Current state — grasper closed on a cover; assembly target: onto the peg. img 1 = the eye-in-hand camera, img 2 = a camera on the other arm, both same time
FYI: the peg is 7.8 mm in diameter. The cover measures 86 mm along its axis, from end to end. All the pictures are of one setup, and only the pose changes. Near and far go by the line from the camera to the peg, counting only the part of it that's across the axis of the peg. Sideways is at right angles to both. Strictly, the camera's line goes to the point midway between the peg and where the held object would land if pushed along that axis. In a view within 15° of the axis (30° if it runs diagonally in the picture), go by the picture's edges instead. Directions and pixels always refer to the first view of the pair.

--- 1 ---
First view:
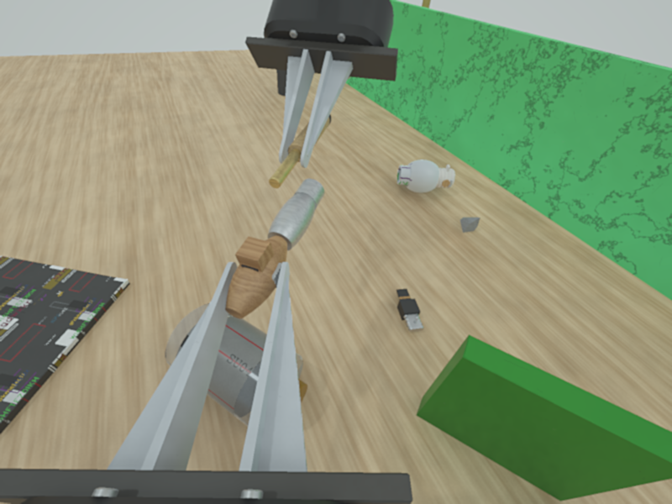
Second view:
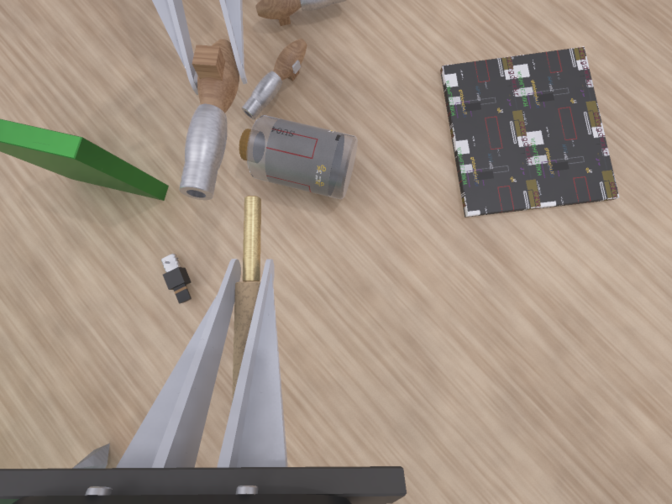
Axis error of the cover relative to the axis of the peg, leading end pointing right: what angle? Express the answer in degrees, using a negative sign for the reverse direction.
1

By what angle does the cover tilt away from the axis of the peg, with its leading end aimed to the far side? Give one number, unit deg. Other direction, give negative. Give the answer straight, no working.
-8

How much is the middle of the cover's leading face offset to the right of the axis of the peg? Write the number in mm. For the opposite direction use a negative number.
20.6
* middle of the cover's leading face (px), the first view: [313, 188]
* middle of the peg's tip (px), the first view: [274, 183]
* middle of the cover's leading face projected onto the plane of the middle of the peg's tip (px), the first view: [314, 187]
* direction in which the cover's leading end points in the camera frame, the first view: [0.34, -0.73, 0.58]
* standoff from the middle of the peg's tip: 1.7 mm

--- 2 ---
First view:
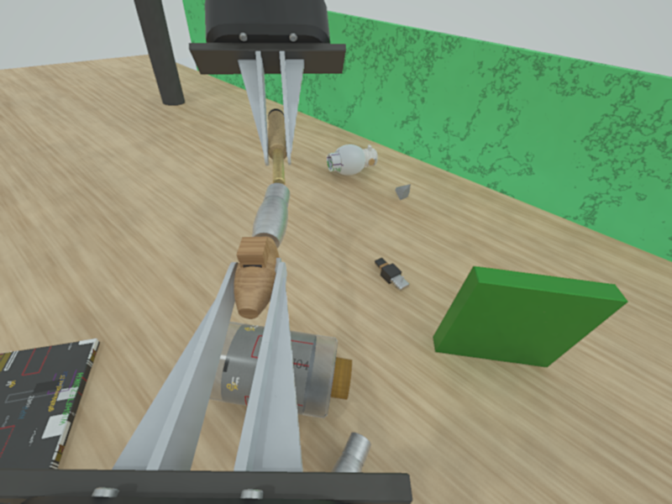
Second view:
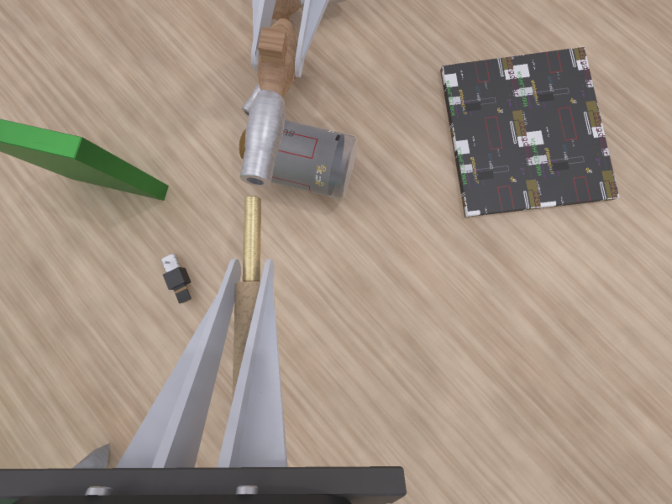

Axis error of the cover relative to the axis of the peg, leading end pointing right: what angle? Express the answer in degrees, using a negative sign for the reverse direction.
9

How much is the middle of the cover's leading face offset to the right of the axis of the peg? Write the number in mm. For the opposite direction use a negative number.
-0.6
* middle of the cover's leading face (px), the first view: [278, 193]
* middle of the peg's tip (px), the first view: [279, 183]
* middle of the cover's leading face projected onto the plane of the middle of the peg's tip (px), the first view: [278, 185]
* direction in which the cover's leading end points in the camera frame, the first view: [0.01, -0.72, 0.70]
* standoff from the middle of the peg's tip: 8.6 mm
